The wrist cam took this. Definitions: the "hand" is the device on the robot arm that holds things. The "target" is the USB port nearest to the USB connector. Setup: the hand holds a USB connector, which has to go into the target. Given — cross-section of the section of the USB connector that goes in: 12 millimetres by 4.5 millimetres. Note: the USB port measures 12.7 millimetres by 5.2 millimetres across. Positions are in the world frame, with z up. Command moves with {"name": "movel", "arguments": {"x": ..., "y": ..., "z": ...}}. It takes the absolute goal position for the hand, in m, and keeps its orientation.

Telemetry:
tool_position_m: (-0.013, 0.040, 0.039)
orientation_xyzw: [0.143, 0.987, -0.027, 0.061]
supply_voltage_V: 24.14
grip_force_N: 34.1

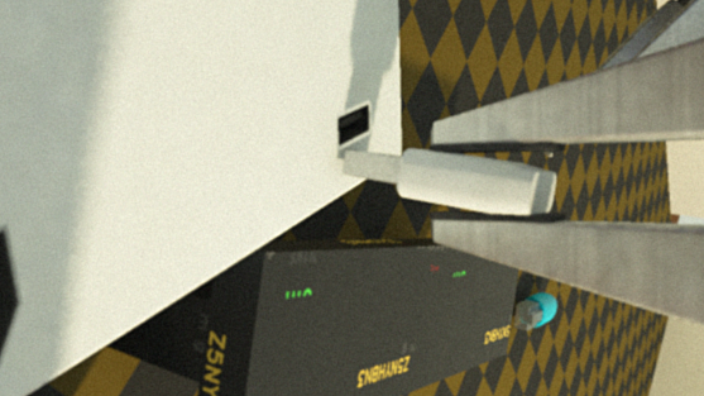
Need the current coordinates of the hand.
(-0.013, 0.040, 0.039)
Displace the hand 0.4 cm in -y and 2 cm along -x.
{"name": "movel", "arguments": {"x": -0.033, "y": 0.036, "z": 0.039}}
